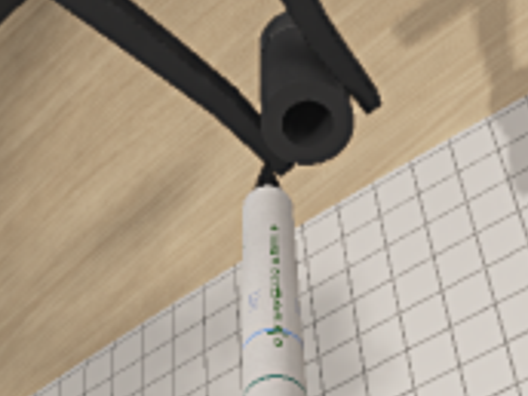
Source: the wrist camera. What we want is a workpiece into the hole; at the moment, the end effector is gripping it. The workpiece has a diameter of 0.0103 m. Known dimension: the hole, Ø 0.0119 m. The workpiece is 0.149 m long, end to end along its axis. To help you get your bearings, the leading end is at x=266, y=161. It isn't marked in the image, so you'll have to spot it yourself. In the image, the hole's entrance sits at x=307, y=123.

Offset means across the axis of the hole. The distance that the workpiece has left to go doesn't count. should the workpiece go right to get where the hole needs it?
yes
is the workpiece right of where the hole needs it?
no
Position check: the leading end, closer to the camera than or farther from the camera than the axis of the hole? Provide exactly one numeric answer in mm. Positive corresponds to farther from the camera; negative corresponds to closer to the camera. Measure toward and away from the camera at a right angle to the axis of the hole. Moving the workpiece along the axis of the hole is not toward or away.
3.6
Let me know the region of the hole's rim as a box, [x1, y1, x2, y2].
[281, 100, 333, 146]
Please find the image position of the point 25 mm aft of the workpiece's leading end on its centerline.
x=268, y=214
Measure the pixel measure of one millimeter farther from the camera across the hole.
3.9
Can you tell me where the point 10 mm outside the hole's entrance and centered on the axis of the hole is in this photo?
x=309, y=141
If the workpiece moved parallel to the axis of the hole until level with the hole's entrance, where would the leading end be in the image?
x=265, y=141
